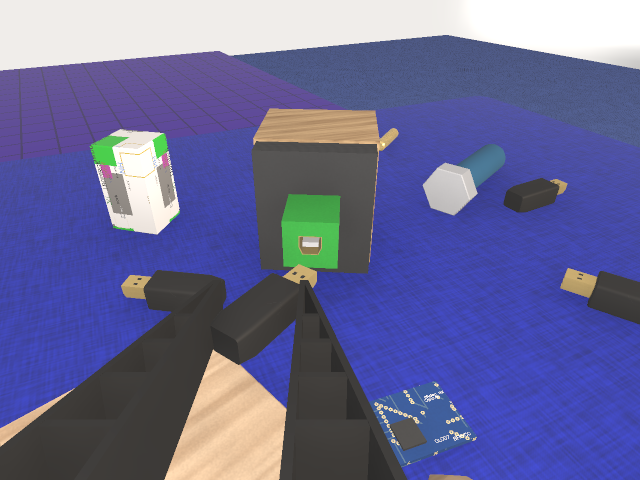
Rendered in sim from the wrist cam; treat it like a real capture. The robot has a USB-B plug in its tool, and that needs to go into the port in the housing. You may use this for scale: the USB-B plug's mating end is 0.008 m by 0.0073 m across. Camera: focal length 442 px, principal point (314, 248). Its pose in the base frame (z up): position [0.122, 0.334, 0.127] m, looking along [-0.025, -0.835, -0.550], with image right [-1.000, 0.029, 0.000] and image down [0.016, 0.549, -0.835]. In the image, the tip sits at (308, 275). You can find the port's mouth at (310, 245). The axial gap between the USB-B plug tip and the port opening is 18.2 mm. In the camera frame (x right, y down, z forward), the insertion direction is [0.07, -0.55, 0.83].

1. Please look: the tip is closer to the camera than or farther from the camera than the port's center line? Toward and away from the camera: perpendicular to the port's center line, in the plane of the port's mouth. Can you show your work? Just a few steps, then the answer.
Tip at (308, 275), port at (310, 245)
Gap along the axis ≈ 18.2 mm
Pushed straight in, it lands at (311, 248)
Its miss has a component of 2.4 px farther from the camera
Scale that way ≈ 2.09 px/mm
Offset = 2.4 / 2.09 = 1.1 mm
Answer: Farther
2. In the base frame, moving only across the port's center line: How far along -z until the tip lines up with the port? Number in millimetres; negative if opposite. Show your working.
Move right ≈ -0.8 mm, along [-0.99, 0.10, -0.12]
Move farther from the camera ≈ -1.2 mm, along [0.12, -0.01, -0.99]
z: -0.8 × -0.12 + -1.2 × -0.99 = 1.3 mm
Answer: -1.3
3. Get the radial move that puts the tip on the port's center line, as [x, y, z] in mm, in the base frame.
[0.7, -0.1, 1.3]
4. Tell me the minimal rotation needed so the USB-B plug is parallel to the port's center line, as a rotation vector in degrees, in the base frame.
[-1, 0, 31]
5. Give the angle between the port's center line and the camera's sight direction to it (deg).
33 degrees
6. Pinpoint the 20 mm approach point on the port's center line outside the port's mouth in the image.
(305, 275)
